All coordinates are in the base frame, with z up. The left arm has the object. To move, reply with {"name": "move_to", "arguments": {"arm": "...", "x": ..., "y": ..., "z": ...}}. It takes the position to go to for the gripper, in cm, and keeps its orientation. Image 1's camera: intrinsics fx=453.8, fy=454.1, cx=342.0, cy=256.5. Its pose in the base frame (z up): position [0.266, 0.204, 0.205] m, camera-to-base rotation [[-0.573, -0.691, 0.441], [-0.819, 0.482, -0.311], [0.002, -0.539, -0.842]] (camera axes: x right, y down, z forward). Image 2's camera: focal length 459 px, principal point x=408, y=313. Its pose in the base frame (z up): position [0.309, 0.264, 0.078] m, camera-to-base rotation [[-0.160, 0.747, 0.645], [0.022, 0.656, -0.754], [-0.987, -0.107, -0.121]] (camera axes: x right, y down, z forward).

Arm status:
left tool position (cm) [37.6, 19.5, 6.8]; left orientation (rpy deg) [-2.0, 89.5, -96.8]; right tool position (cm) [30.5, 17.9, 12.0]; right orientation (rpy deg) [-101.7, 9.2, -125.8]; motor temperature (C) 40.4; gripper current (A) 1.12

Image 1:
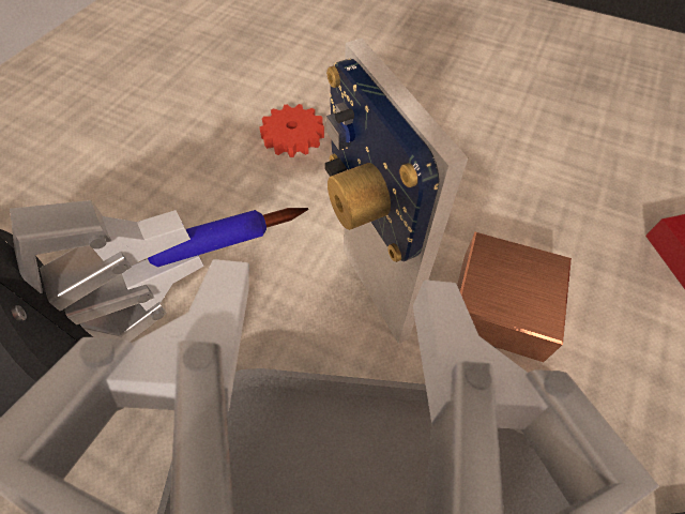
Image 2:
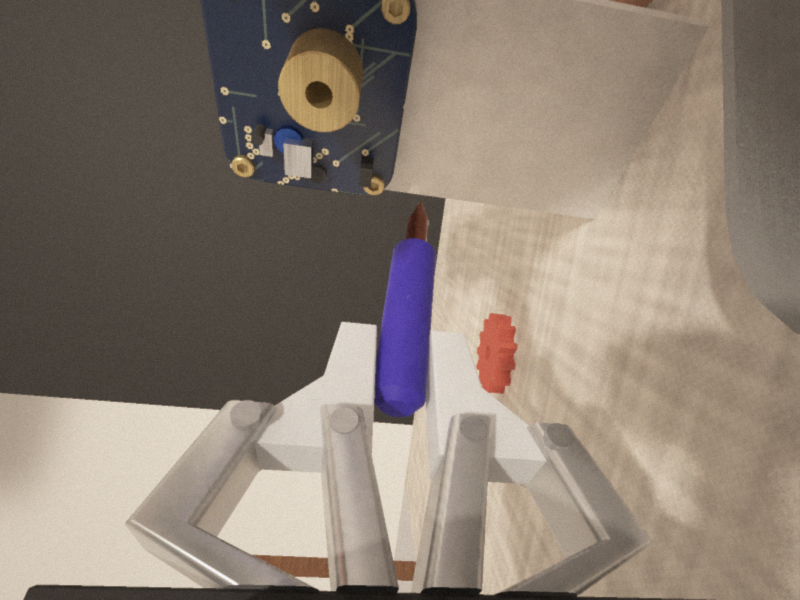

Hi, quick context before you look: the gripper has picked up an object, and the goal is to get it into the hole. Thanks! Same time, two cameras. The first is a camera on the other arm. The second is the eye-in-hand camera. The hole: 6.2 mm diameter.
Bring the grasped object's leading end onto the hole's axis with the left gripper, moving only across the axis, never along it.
{"name": "move_to", "arguments": {"arm": "left", "x": 35.3, "y": 19.9, "z": 9.6}}

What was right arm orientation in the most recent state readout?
[-101.7, 9.2, -125.8]
